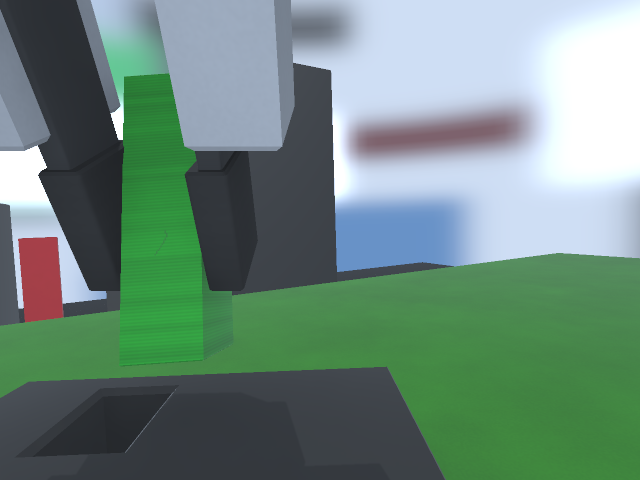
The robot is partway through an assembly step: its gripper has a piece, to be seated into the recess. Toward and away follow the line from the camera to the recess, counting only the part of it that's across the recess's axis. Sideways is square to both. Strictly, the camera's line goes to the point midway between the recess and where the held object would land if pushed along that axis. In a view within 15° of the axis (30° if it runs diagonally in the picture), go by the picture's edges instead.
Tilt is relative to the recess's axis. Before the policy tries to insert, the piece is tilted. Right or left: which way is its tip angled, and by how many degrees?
Left, 4 degrees

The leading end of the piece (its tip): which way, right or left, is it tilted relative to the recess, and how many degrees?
Left, 4°

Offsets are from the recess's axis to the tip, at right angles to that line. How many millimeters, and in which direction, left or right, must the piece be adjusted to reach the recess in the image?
15 mm, left

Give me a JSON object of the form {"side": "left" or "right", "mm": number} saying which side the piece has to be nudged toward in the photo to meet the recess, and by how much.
{"side": "left", "mm": 15}

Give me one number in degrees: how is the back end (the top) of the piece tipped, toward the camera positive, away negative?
-12°
